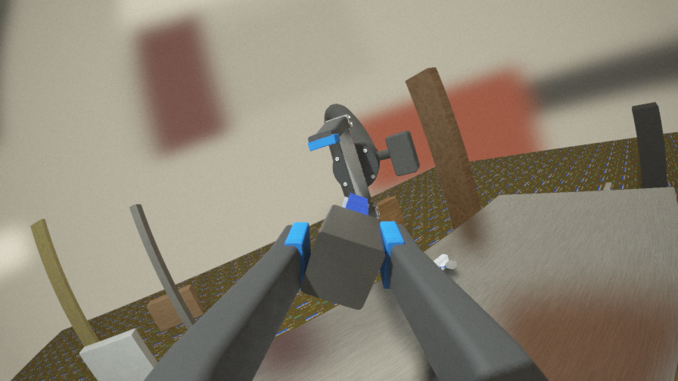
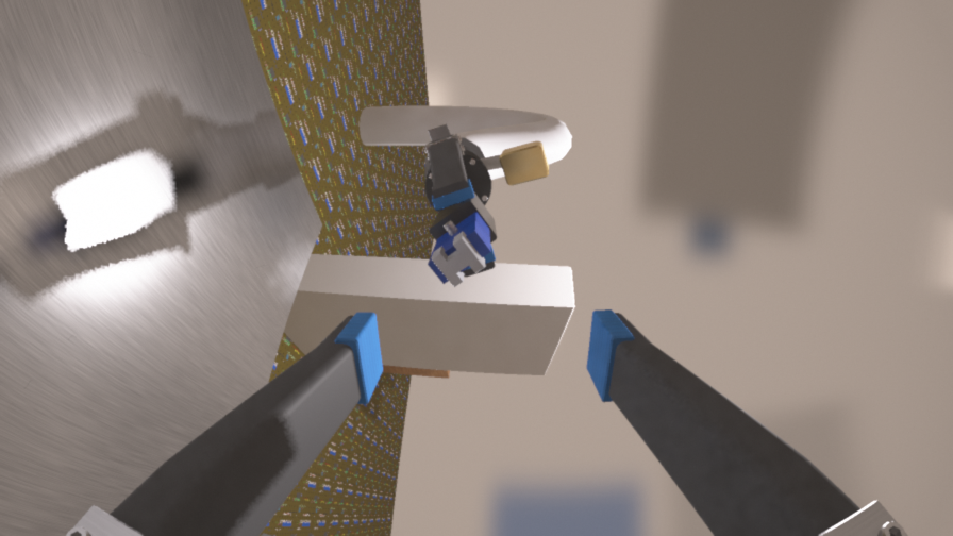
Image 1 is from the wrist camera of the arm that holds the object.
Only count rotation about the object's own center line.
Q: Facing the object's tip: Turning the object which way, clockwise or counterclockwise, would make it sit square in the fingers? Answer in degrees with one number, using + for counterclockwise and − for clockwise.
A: -18.3
